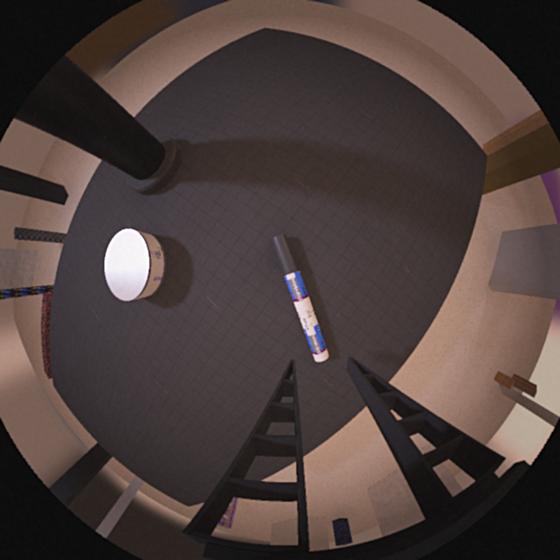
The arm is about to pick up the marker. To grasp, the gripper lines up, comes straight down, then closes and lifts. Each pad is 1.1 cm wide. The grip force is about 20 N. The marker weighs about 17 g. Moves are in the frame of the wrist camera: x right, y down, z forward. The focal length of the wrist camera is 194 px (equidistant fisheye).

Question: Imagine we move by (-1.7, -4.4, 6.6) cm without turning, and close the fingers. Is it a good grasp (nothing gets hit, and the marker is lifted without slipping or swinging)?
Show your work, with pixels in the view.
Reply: Open fingertips: (274, 299) and (313, 299)
Their height above the table: 0.6 cm
Way in: clear.
The fingers overlap it by 1.0 cm from their tips.
Width at the pads: 1.9 cm
Once gripped, the pads press on it head-on.
Weight: about 17 g
Center of mass: (301, 300), 0.0 cm horizontally from the middle of where it's gripped
The pads can hold that.
Answer: Yes.

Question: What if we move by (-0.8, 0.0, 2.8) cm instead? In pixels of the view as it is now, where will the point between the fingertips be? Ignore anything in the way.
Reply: (306, 352)

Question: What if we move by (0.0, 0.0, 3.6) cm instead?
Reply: (313, 349)

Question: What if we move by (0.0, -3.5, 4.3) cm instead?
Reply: (313, 311)

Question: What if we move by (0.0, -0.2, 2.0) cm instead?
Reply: (316, 352)

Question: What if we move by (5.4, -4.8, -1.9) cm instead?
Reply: (402, 303)

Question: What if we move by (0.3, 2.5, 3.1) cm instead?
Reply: (317, 375)

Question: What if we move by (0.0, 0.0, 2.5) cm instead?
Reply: (315, 353)

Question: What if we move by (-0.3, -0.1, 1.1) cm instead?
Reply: (315, 358)
